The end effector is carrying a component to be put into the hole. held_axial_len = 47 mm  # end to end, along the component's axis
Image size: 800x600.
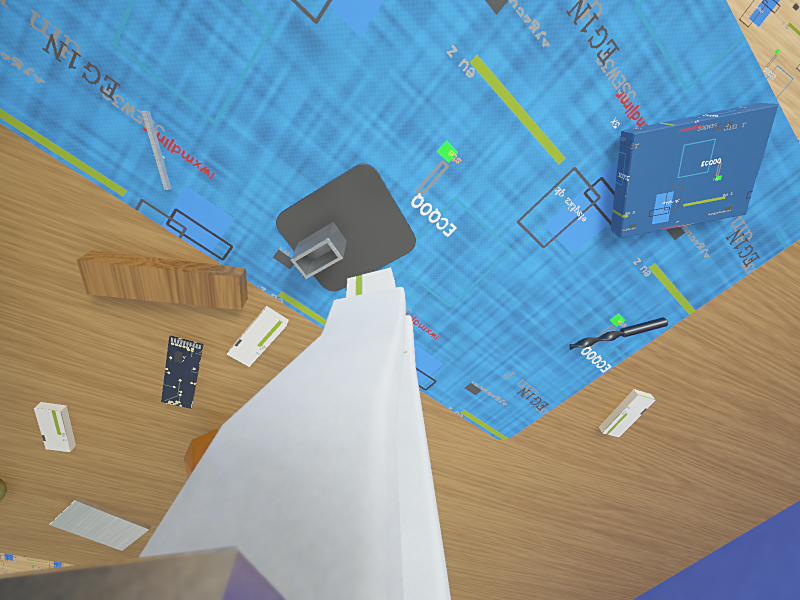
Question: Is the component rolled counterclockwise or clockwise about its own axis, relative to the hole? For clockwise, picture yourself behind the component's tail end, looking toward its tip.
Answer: clockwise
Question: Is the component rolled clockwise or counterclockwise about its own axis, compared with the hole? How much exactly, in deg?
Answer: clockwise, 17 degrees
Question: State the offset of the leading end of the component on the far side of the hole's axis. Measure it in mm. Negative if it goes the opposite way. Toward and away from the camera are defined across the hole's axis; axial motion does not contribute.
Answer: -23.6
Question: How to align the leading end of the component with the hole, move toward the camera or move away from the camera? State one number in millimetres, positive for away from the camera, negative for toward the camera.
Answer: +23.6
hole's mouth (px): (316, 259)
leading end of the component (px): (371, 279)
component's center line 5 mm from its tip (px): (371, 285)
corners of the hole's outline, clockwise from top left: (295, 261), (327, 242), (338, 257), (306, 275)
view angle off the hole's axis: 26 degrees
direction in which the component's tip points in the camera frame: [-0.09, -0.48, 0.87]
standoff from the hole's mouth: 55.5 mm
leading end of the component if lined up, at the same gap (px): (297, 315)
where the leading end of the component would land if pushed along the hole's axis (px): (373, 230)
